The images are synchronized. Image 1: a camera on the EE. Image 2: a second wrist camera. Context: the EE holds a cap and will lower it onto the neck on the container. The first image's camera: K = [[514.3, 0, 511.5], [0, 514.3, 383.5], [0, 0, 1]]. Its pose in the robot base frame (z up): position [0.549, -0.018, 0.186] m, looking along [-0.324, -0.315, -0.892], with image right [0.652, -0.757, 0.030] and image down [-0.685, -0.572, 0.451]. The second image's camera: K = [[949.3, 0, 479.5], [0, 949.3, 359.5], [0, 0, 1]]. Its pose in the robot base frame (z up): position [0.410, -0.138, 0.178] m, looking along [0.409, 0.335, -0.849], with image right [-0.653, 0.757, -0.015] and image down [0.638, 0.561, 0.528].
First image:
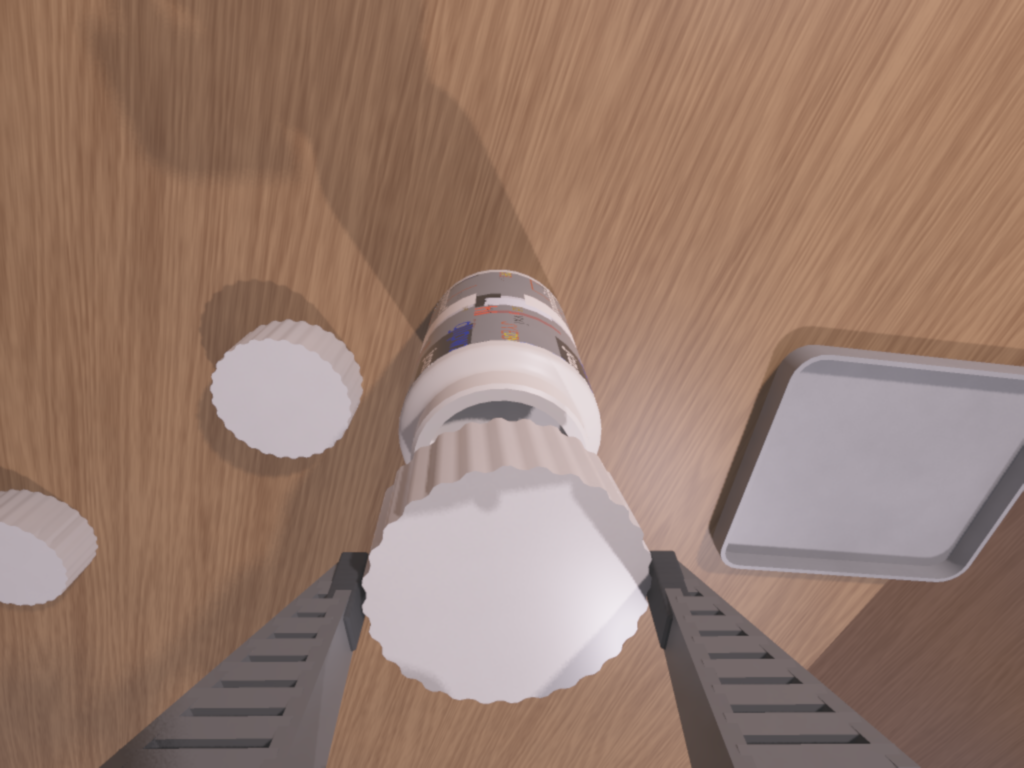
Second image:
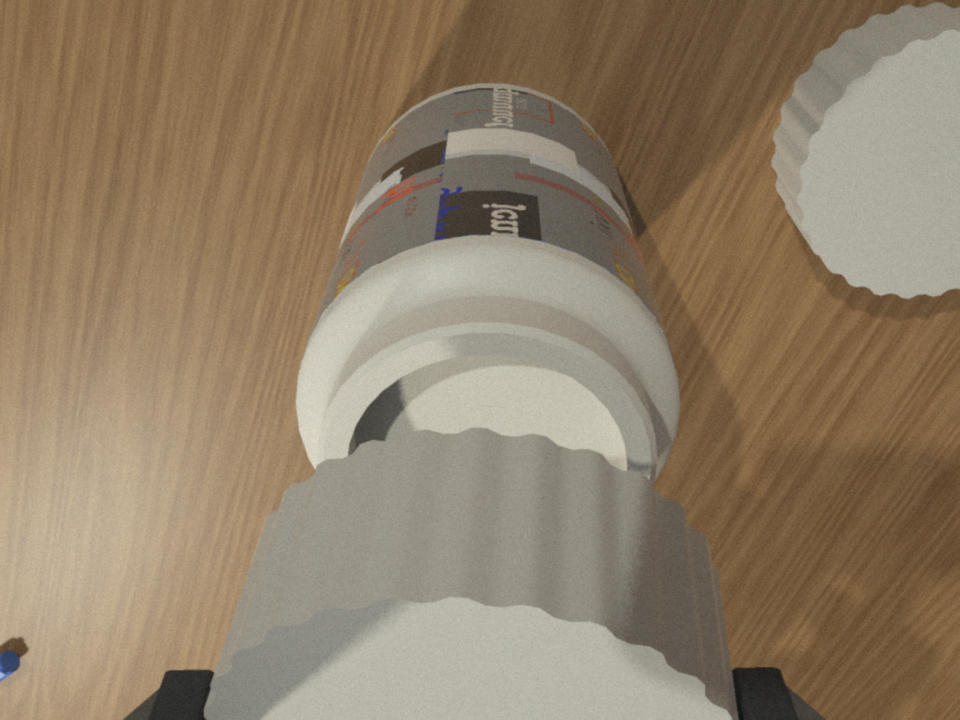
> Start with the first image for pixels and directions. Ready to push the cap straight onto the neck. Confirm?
Not yet. Swing the cap's rear end 3.9° to the left and 7.5° away from the viewer, pivoting on its leading end. Move the cap 1 mm toward the viewer. Then guide it straight on.
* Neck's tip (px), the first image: [501, 465]
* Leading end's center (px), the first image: [502, 529]
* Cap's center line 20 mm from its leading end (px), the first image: [509, 584]
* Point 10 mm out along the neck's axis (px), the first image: [501, 486]
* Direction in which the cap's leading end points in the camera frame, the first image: [-0.10, -0.33, 0.94]
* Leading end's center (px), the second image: [485, 594]
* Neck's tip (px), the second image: [486, 473]
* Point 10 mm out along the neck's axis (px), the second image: [486, 516]
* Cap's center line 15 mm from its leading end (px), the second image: [475, 696]
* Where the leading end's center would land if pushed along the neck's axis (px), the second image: [486, 470]
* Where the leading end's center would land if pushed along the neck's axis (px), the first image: [501, 467]
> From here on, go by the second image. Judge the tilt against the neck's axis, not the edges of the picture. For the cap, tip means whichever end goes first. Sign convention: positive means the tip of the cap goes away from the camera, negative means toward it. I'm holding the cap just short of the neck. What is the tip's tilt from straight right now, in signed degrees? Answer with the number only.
-7.6
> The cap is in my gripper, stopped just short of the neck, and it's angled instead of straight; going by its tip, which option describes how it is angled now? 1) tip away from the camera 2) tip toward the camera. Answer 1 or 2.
2
